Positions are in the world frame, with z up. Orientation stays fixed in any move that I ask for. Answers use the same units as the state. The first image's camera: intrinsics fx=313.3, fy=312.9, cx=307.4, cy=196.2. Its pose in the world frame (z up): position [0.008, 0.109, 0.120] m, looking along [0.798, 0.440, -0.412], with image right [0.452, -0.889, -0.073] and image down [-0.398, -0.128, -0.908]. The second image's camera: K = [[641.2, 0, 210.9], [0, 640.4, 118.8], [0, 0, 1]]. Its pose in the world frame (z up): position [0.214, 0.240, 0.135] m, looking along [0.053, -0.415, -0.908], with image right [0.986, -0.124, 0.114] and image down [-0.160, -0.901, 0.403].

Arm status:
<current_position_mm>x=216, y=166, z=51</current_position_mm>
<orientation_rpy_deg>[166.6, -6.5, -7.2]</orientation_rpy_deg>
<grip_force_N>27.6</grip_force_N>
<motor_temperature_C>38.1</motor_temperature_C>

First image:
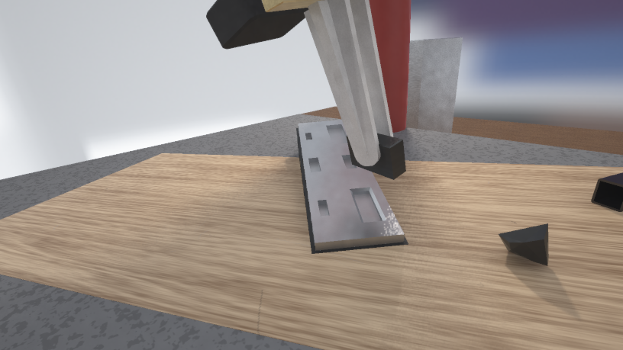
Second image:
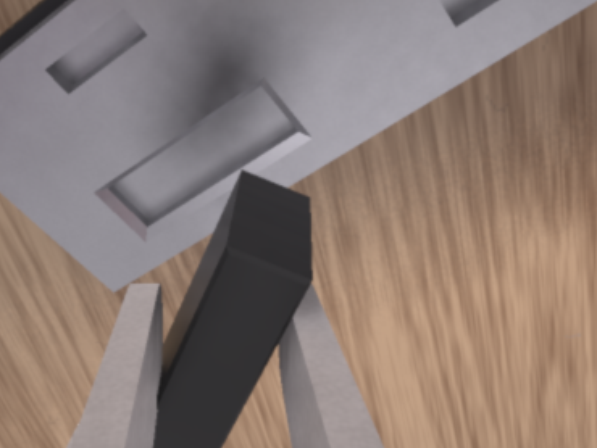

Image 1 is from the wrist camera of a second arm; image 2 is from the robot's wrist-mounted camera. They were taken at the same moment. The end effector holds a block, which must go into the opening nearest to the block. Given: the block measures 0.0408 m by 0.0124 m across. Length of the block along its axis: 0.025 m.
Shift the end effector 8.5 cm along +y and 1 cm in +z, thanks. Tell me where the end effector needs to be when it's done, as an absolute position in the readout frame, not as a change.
x=216, y=251, z=61
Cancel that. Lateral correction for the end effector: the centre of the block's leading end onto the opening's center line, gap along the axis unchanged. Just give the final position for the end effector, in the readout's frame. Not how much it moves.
x=210, y=171, z=51
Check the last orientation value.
[166.6, -6.5, -7.2]
